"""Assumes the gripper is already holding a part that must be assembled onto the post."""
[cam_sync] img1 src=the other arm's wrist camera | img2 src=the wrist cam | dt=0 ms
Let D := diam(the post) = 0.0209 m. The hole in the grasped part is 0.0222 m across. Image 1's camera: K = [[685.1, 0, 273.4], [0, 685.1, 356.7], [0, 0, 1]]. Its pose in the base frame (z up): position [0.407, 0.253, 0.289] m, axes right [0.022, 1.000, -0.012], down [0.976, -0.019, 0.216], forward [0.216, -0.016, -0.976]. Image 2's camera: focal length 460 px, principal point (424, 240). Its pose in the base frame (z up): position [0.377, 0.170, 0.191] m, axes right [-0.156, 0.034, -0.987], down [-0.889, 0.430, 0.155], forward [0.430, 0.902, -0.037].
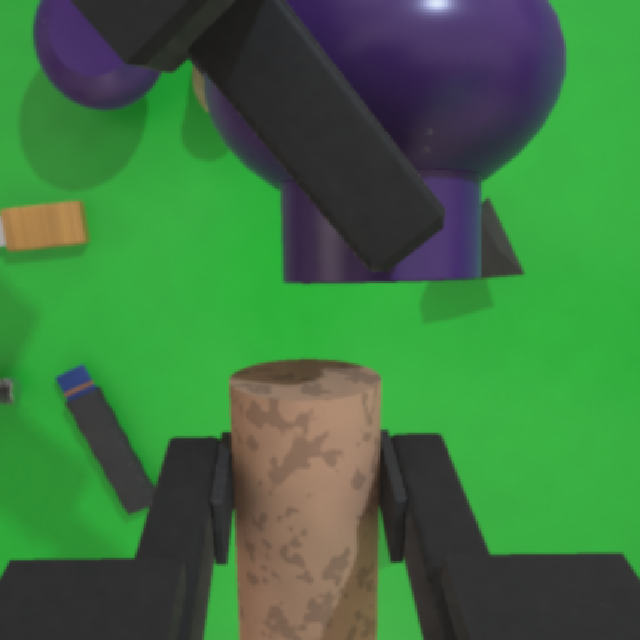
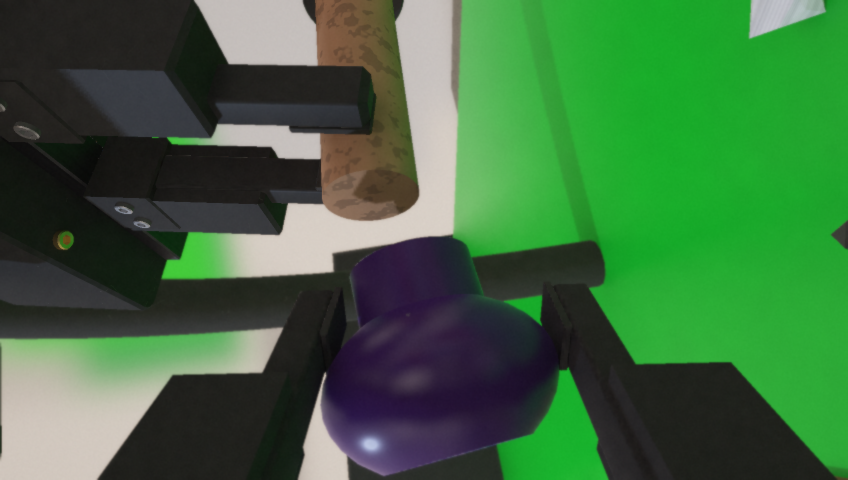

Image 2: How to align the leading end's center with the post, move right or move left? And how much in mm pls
left, 6.8 mm

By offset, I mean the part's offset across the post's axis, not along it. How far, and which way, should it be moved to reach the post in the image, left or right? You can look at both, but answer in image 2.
6.8 mm left

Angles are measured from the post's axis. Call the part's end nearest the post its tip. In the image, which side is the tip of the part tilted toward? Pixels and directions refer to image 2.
Left

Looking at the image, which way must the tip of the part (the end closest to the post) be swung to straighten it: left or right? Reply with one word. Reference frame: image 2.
right
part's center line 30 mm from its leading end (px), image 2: (445, 400)
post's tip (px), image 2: (371, 197)
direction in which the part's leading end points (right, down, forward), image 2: [-0.25, -0.87, 0.43]
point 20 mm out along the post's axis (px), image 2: (379, 284)
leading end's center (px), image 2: (409, 265)

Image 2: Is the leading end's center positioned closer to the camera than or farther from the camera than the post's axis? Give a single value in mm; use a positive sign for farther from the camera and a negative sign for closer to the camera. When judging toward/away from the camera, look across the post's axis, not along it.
+10.7
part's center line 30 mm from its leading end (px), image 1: (377, 60)
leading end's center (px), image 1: (379, 280)
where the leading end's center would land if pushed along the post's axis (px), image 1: (378, 364)
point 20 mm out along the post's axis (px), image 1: (302, 230)
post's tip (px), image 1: (304, 377)
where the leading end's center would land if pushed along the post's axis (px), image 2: (404, 218)
